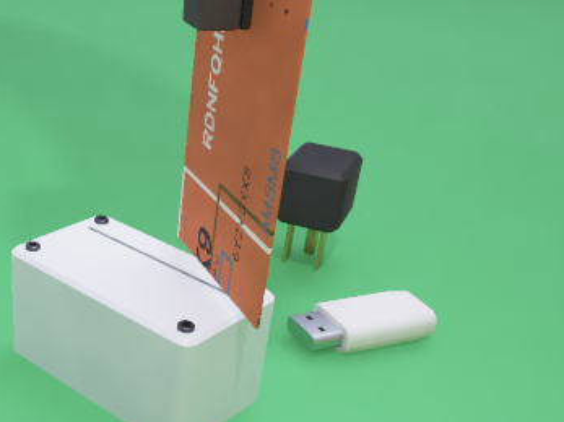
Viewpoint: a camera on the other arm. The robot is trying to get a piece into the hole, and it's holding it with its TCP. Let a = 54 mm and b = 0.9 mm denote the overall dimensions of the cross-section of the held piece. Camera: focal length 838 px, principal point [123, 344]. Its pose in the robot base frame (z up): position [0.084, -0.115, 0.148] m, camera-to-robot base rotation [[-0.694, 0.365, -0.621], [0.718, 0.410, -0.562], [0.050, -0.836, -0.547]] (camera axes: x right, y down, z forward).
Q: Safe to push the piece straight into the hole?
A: No. Twist the piece 28° counterclockwise, as seen from its top. Shift the piece 17.6 mm left and 14.4 mm to the far side. Then slide it straight in.
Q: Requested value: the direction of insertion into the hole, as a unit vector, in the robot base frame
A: [0.00, 0.00, -1.00]
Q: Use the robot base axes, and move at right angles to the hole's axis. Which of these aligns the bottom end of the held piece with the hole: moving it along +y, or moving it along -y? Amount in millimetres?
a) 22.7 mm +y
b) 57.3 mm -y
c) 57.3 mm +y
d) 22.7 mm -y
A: d
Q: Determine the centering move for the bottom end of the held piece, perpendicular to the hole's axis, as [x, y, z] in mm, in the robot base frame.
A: [-0.5, -22.7, 0.0]
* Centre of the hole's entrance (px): [153, 258]
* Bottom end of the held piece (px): [214, 278]
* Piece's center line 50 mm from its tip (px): [236, 96]
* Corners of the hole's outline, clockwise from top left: [88, 228], [92, 227], [227, 291], [223, 293]
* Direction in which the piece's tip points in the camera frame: [-0.05, 0.84, 0.55]
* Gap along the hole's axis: 3.0 mm
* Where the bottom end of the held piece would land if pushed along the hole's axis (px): [213, 287]
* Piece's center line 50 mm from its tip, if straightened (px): [236, 96]
